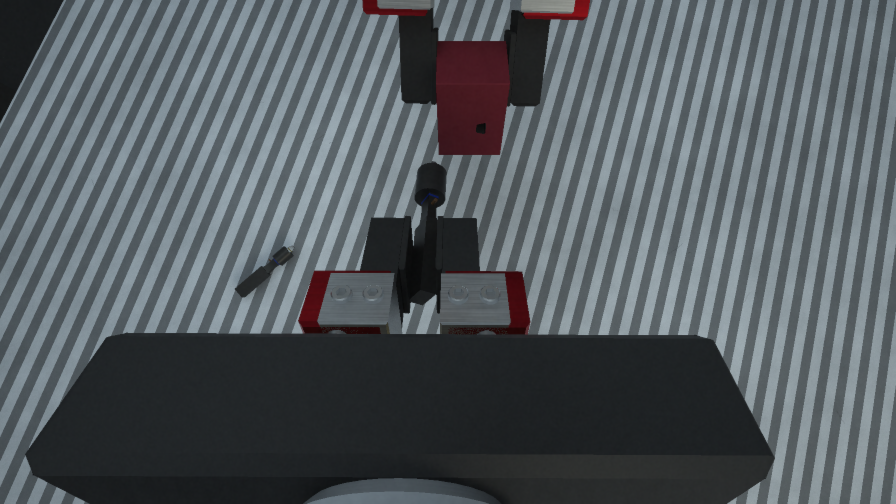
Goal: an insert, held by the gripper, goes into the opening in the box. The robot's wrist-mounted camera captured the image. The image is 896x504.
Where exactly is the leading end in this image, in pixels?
x=432, y=163
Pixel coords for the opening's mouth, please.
x=481, y=128
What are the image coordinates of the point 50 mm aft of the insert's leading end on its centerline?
x=423, y=275
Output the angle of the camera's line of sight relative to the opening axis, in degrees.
44°
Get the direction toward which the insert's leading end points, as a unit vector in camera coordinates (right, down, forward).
[0.04, -0.85, 0.53]
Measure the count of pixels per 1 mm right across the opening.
2.7
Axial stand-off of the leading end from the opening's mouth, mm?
7.9 mm
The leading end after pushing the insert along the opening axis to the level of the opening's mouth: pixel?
x=433, y=148
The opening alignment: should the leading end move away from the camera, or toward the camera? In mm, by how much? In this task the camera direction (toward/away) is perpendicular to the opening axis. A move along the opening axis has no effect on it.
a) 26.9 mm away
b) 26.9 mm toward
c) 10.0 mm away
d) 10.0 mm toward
d
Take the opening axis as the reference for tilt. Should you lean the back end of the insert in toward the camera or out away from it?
away
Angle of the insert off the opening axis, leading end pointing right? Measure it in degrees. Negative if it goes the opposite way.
2
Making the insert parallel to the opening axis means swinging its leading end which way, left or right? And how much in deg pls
left, 2°
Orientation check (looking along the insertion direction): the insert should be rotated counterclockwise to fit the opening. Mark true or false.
True
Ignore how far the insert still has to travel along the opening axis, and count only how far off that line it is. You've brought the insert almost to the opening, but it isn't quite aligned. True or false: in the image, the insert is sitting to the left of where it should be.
True
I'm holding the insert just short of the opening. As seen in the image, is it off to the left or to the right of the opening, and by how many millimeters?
To the left, 18.4 mm
